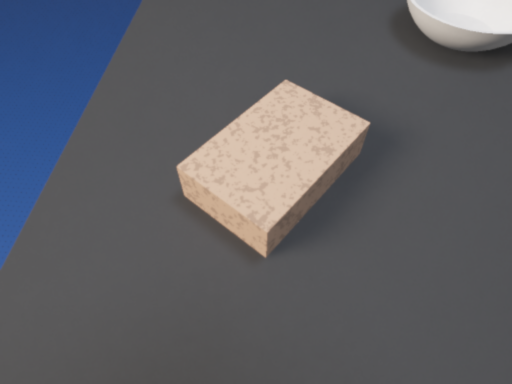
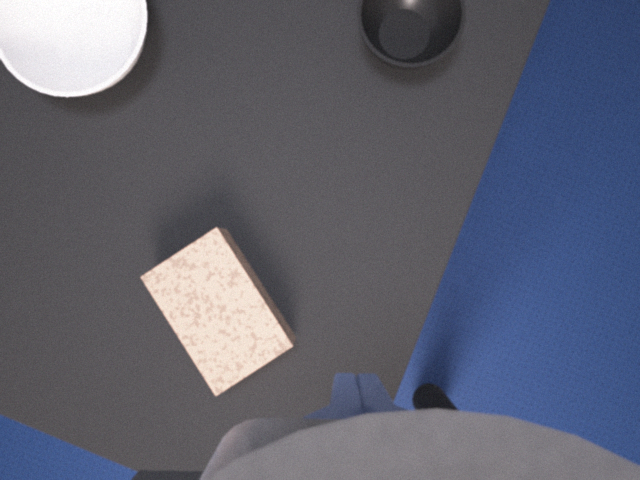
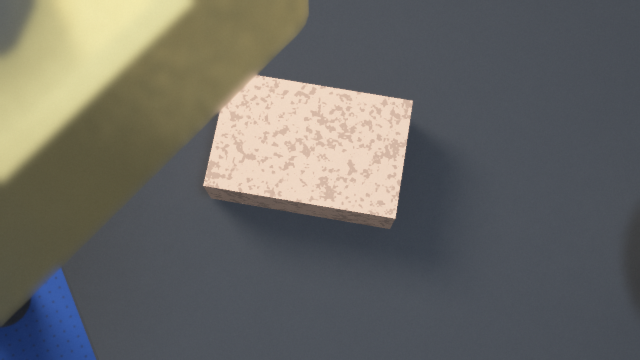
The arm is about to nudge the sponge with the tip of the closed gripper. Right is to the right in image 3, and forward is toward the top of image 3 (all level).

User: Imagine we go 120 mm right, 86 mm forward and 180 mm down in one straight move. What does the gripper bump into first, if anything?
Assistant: The sponge
